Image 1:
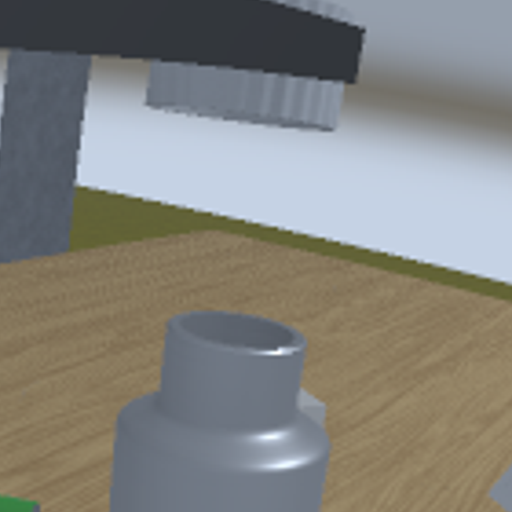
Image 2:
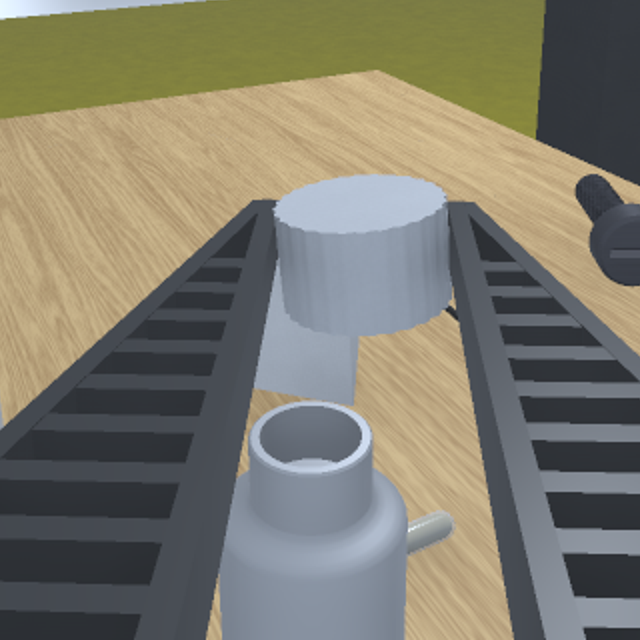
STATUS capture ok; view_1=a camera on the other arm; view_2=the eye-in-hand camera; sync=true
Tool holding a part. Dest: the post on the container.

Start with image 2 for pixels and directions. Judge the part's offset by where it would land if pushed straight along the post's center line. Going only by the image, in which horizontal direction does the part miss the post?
Rightward
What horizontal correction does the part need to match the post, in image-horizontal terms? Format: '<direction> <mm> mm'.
left 11.2 mm
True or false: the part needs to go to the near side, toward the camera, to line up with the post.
False
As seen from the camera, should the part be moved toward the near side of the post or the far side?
far
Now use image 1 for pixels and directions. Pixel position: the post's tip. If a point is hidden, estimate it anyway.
[237, 329]
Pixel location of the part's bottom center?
[240, 117]
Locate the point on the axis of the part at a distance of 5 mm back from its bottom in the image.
[245, 86]
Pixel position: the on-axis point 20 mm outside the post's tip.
[252, 223]
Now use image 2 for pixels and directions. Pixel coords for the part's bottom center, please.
[367, 297]
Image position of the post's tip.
[310, 434]
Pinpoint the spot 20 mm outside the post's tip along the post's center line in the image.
[309, 351]
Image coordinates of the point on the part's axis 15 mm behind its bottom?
[361, 220]
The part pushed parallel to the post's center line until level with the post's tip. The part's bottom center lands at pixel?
[366, 476]
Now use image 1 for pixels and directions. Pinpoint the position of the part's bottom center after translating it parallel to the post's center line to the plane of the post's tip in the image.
[207, 351]
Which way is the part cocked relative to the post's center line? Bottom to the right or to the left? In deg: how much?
right, 1 degree
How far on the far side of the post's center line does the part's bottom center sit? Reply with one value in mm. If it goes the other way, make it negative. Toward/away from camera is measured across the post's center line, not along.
-16.9
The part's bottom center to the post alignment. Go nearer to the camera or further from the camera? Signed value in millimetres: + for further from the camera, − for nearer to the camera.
16.9
